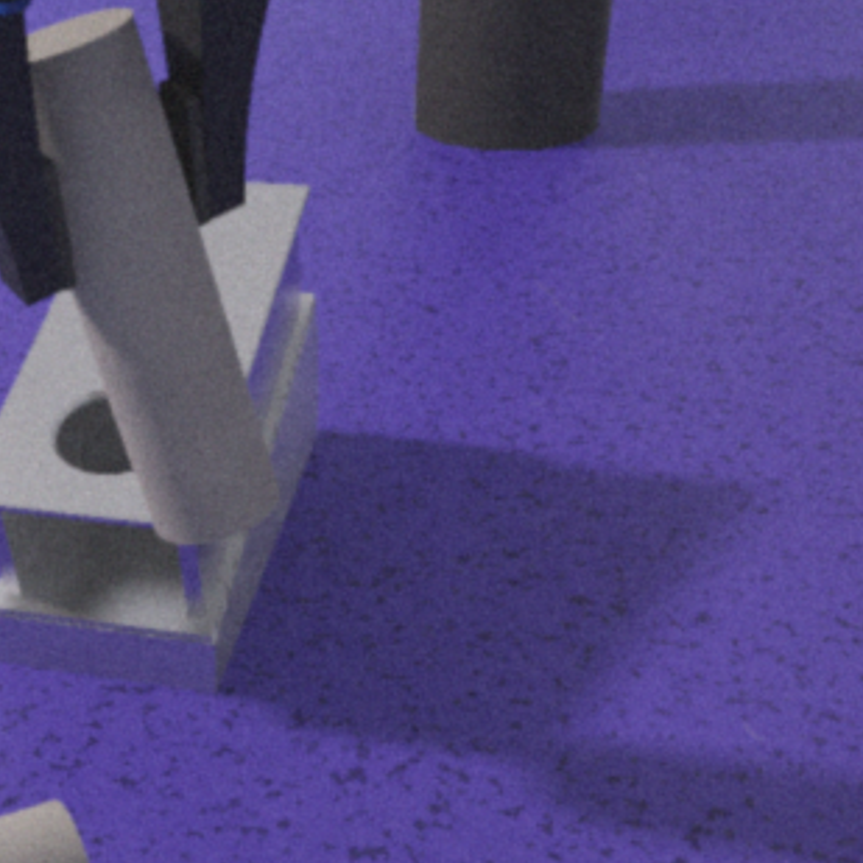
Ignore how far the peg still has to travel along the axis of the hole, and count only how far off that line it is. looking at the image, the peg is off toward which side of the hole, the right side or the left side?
the right side
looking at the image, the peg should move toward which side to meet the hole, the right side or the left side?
the left side
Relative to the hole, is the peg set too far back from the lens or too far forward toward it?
Too far forward toward the lens, 25.8 mm.
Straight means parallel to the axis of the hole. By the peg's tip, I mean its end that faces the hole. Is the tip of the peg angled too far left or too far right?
Too far right
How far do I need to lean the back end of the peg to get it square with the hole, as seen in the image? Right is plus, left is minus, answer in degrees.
10°
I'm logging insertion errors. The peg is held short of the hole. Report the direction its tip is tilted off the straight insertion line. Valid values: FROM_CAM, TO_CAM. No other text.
TO_CAM
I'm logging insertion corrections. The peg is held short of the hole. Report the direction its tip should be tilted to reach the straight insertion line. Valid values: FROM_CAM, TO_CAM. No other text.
FROM_CAM
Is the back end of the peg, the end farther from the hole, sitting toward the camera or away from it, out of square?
Away from it
